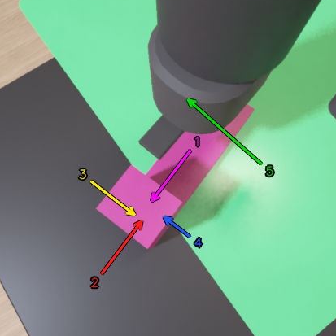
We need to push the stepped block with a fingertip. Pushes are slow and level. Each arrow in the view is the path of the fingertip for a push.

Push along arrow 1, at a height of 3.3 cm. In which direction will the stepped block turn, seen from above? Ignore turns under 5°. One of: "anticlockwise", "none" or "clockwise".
none
